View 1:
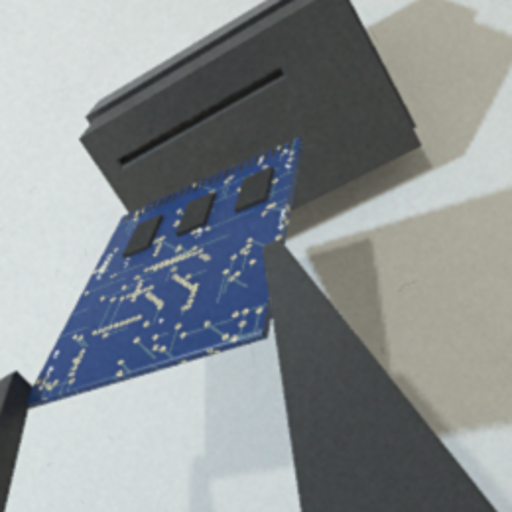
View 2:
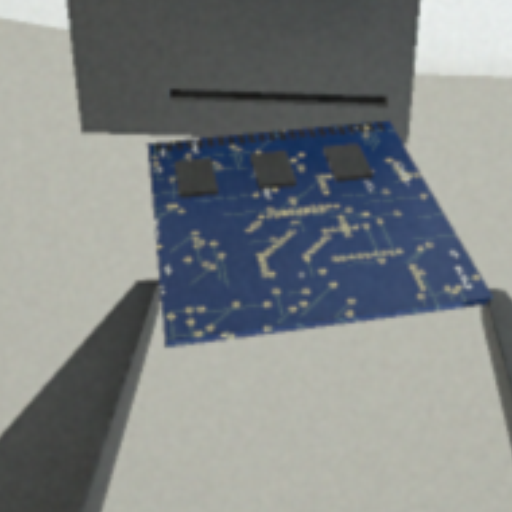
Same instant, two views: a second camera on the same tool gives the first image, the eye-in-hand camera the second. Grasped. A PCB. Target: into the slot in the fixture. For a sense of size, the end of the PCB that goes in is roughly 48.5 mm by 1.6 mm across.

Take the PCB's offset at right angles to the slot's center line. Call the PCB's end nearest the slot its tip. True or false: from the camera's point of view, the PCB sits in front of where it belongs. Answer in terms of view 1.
False
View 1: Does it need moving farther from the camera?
No.
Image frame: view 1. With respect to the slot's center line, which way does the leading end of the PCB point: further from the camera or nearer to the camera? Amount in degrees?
nearer, 13 degrees
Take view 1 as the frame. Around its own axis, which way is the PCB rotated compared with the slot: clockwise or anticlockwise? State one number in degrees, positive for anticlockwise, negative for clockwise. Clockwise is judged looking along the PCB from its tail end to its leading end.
1
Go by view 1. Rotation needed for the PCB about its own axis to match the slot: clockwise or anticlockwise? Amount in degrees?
clockwise, 1 degree
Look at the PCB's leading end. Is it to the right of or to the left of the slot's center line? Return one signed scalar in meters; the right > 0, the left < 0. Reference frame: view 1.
0.0052
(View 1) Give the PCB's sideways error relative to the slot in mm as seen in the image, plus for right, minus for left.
+5.2 mm
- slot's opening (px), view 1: (198, 119)
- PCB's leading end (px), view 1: (206, 181)
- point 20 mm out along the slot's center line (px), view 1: (191, 144)
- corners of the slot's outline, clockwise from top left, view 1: (118, 160), (280, 68), (284, 75), (122, 166)
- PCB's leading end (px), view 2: (271, 134)
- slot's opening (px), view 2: (277, 97)
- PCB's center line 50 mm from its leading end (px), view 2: (324, 291)
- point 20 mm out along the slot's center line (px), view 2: (272, 149)
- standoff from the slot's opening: 0.0260 m
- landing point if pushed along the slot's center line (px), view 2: (278, 68)
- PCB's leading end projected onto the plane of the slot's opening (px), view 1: (213, 145)
